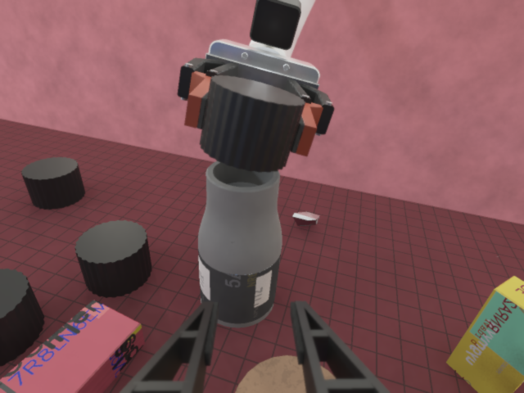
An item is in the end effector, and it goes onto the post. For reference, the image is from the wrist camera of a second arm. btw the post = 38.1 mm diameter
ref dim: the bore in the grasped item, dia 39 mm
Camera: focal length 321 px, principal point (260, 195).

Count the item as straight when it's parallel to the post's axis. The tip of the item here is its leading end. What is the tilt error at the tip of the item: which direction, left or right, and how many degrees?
Left, 11°
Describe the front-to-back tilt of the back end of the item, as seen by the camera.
Leaning away from the camera
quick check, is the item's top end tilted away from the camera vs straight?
yes
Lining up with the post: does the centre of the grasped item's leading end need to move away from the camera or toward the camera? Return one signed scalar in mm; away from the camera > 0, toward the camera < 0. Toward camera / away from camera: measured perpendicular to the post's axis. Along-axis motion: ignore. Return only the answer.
3
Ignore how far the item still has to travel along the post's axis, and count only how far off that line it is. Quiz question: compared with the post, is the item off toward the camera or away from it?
Toward it
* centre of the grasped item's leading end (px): (243, 152)
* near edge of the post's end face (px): (242, 190)
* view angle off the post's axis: 62 deg
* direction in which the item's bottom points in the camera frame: [-0.25, 0.86, 0.46]
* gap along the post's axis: 12 mm
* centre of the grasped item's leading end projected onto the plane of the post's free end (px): (242, 174)
